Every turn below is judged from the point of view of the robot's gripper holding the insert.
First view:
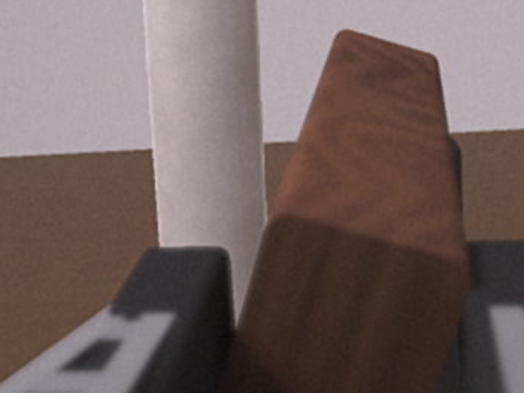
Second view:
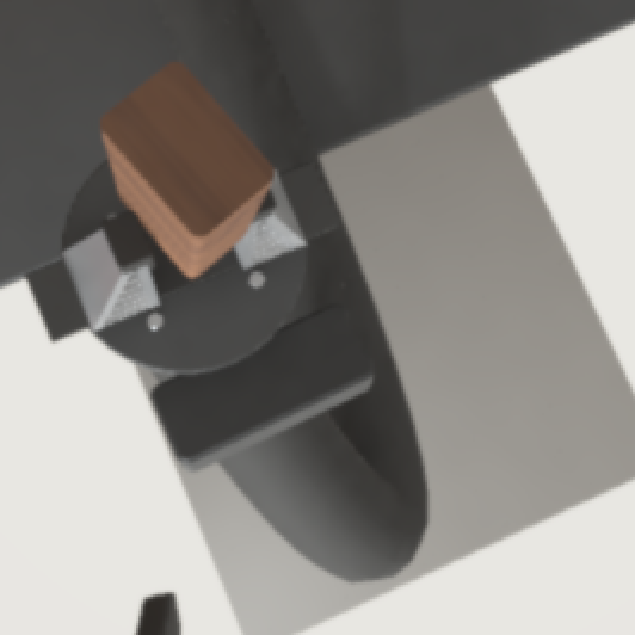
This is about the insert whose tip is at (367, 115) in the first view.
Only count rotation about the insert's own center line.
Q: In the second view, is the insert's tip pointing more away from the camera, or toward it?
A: Toward

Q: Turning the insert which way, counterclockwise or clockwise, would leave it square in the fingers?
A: Counterclockwise

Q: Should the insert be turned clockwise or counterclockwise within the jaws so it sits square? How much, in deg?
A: 18.3° counterclockwise
